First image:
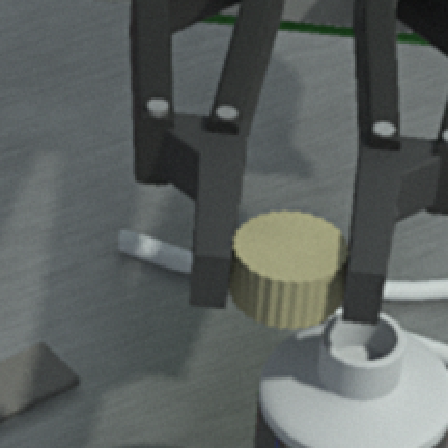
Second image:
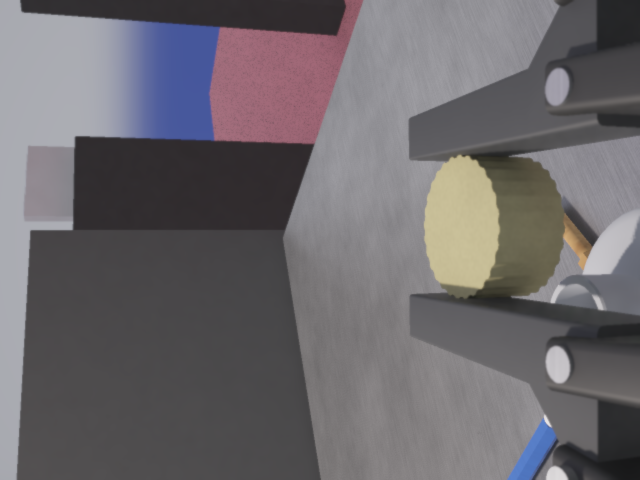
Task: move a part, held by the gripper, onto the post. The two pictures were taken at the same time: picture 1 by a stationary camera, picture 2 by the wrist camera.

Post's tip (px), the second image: [575, 324]
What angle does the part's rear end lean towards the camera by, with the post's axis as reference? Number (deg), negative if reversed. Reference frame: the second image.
5
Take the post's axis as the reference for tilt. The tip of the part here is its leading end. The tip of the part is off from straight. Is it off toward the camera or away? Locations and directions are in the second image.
away
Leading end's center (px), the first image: [286, 292]
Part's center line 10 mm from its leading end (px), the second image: [470, 227]
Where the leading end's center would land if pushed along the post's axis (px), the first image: [282, 330]
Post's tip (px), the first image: [363, 337]
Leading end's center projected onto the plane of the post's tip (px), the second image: [574, 226]
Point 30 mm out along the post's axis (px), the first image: [377, 232]
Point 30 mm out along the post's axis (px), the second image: [420, 330]
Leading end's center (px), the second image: [519, 226]
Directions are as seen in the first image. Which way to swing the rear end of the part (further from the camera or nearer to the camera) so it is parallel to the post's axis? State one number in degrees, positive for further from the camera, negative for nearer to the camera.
-5
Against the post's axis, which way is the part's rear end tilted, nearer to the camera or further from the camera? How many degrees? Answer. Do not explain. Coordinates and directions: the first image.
5 degrees further
